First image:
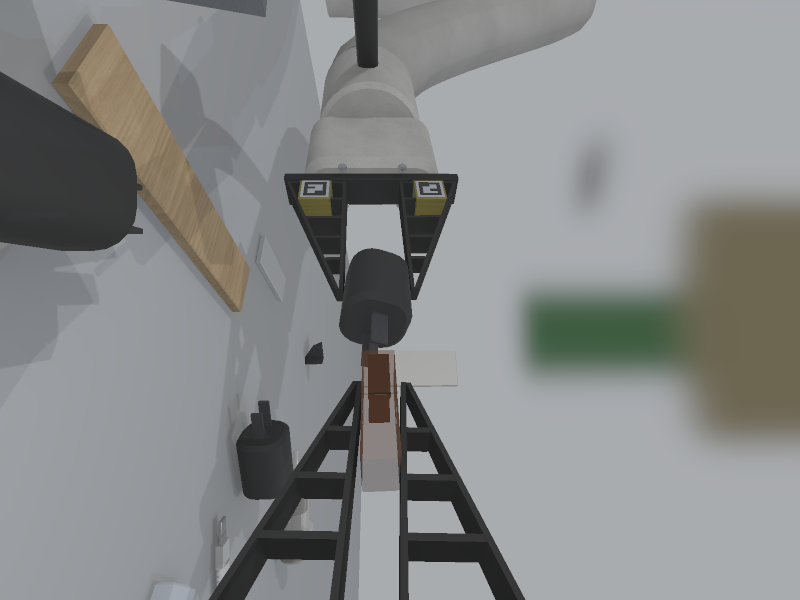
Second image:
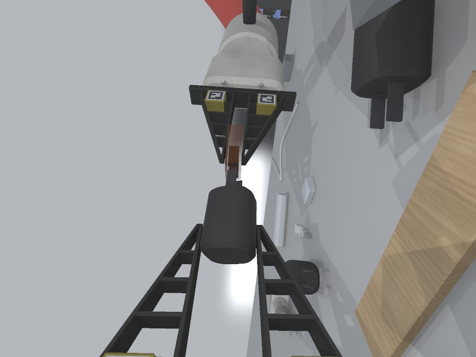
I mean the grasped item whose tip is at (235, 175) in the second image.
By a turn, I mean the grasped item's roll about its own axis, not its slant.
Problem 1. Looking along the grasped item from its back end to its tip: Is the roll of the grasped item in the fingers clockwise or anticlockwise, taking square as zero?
Anticlockwise
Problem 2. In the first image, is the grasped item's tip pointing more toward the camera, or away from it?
Toward
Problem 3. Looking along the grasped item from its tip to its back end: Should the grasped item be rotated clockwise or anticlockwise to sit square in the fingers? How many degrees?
Anticlockwise, 18 degrees
